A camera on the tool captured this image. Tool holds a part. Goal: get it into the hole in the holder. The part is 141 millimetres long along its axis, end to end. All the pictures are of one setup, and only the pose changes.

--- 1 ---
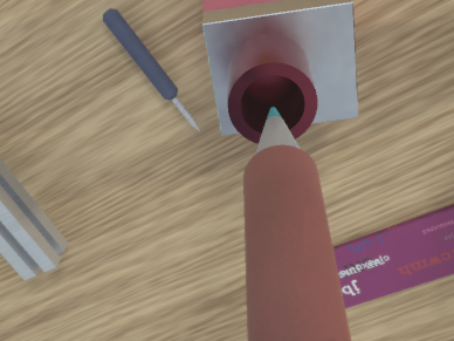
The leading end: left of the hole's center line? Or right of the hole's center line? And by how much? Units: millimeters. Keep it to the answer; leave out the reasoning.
0 mm
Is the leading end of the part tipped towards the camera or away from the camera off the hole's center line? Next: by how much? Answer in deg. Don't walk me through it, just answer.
0°

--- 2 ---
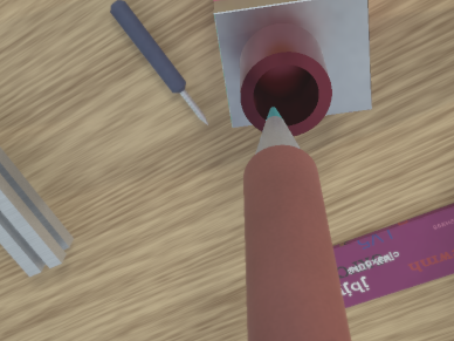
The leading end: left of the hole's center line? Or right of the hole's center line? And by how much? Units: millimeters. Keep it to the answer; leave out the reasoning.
left, 4 mm
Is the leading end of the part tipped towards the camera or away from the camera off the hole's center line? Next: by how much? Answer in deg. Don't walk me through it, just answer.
0°

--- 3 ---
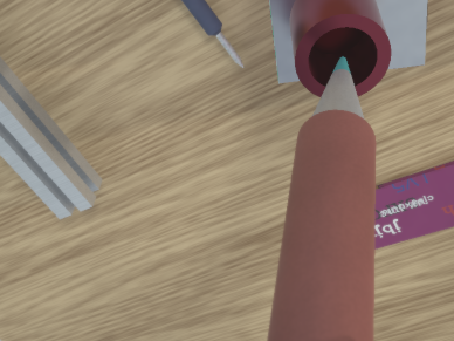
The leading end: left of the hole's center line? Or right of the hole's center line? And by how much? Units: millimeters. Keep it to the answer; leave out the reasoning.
0 mm
